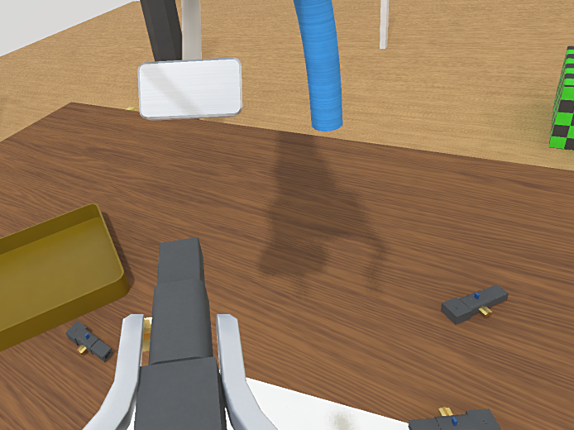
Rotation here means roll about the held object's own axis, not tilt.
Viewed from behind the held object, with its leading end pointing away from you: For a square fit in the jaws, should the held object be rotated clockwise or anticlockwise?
Clockwise

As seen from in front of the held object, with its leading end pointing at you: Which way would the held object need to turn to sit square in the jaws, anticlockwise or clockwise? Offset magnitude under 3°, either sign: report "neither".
Anticlockwise

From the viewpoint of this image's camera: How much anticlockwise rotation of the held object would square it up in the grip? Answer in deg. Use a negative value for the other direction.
-12

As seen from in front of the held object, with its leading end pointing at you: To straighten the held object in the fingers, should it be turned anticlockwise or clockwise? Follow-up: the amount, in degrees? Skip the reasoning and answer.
Anticlockwise, 12°
